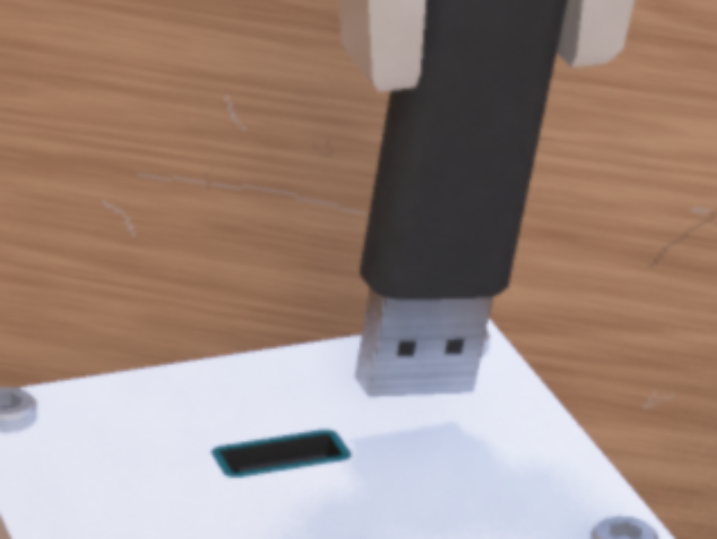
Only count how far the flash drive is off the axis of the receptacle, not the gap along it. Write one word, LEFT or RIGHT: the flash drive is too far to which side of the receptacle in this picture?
RIGHT
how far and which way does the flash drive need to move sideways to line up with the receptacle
13.4 mm left
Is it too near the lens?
No
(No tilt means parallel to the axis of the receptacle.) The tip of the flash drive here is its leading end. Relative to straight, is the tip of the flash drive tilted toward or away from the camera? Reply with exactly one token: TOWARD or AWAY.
TOWARD
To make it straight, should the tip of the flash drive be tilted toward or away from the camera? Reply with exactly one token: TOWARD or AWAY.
AWAY
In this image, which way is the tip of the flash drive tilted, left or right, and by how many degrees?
Left, 6 degrees
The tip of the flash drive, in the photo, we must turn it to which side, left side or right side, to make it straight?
right
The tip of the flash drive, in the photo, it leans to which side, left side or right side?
left
